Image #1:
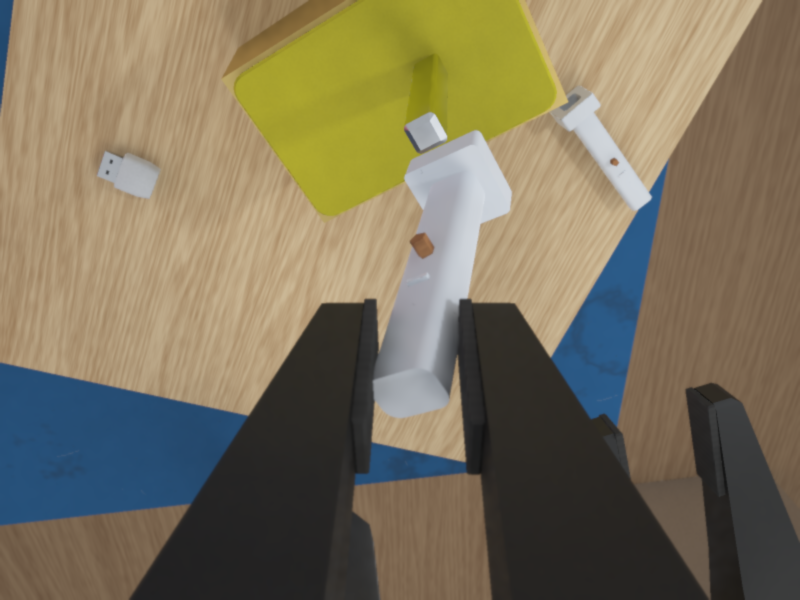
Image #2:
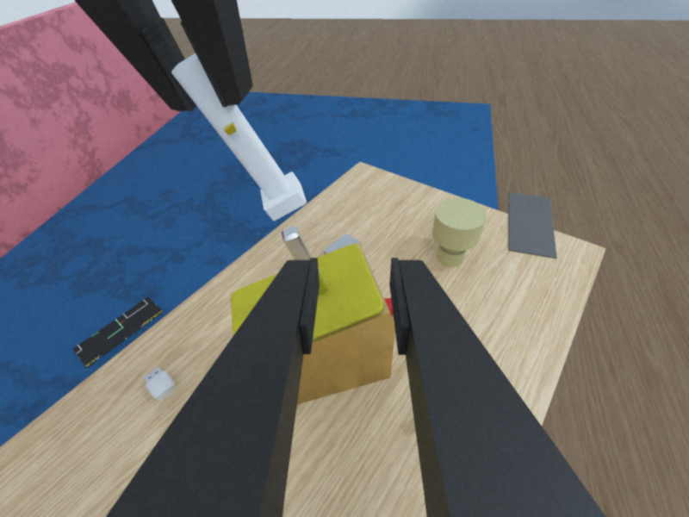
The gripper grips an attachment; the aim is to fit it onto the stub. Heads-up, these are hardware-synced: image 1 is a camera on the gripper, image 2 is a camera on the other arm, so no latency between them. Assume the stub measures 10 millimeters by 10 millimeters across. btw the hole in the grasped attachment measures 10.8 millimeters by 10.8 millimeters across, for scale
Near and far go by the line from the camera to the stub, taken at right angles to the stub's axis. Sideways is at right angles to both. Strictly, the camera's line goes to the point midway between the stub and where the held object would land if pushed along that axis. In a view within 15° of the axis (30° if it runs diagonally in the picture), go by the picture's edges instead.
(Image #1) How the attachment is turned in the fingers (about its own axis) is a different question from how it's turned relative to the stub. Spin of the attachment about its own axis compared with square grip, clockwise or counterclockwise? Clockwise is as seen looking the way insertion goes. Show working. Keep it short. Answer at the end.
Across its leading end, its midline runs from x=427, y=192 to x=496, y=162
Square in the fingers, that would run from x=422, y=174 to x=500, y=180
So it's rolled about 30° counterclockwise
Answer: Counterclockwise

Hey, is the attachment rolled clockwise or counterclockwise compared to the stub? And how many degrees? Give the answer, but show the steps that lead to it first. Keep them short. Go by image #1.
Across its leading end, its midline runs from x=427, y=192 to x=496, y=162
Matched to the stub, that would run from x=427, y=191 to x=496, y=162
So it's rolled about 1° counterclockwise
Answer: 1° counterclockwise

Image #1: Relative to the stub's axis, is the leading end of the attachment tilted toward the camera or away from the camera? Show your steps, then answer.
If it were straight, the attachment would be seen about 26° from end-on
It's seen about 28° from end-on
Its rear end leans 28 - 26 = 2° away from the camera, so its leading end points toward the camera
Answer: Toward

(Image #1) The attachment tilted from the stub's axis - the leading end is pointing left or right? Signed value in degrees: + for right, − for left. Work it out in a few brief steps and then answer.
Leading end at x=461, y=177
50 mm back along its center line: x=431, y=299
If it were straight, that would be at x=463, y=292
The difference has a component of 32.1 px left
At about 5.19 px/mm, that's 32.1 / 5.19 = 6.2 mm
Its rear end leans asin(6.2 / 50) = 7° that way, so its leading end points right
Answer: 7
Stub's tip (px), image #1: x=425, y=135
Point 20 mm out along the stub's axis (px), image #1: x=422, y=165
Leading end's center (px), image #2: x=287, y=201
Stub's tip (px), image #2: x=288, y=231
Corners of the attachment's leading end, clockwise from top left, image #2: x=268, y=200, x=300, y=182, x=307, y=203, x=273, y=221
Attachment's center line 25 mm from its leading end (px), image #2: x=260, y=165
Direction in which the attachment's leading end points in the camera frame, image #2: [0.39, 0.58, 0.71]
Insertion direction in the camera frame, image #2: [0.27, 0.62, 0.74]
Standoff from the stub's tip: 24.4 mm
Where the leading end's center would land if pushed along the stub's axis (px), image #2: x=303, y=232
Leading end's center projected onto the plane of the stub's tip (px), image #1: x=460, y=140
